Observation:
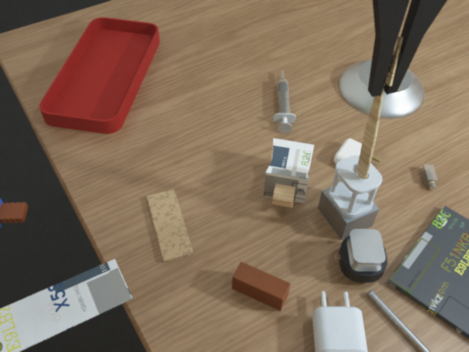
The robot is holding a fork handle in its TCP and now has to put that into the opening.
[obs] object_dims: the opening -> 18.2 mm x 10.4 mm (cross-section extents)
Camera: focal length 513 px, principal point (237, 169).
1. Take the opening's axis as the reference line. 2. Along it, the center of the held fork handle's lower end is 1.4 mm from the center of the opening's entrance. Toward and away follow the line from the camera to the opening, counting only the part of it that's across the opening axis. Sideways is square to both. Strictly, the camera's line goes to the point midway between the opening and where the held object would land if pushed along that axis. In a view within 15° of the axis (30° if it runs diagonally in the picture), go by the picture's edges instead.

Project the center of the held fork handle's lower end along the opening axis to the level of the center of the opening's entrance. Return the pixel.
(360, 177)
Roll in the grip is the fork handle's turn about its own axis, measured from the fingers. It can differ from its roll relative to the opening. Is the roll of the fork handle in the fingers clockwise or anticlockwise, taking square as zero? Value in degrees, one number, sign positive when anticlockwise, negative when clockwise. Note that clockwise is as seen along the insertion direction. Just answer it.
+13.4
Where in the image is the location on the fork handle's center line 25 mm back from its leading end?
(366, 154)
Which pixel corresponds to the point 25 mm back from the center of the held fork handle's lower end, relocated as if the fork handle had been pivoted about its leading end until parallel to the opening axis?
(367, 157)
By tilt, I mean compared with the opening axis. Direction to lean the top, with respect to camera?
Toward the camera.
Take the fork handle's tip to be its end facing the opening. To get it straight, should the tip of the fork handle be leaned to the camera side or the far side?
Lean it 7.0° to the far side.
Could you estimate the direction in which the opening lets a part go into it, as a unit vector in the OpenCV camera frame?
[-0.02, 0.64, 0.77]
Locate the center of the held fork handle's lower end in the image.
(361, 176)
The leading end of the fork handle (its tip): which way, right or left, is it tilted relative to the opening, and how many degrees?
Right, 4.1°
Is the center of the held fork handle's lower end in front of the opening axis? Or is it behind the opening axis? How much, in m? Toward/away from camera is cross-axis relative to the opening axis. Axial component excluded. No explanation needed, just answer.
0.0065 m in front
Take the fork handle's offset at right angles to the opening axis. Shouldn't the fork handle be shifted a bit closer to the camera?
No
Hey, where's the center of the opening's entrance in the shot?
(360, 171)
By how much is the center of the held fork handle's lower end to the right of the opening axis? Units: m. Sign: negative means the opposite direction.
+0.0018
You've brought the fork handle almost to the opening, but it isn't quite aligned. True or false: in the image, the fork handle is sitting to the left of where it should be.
False
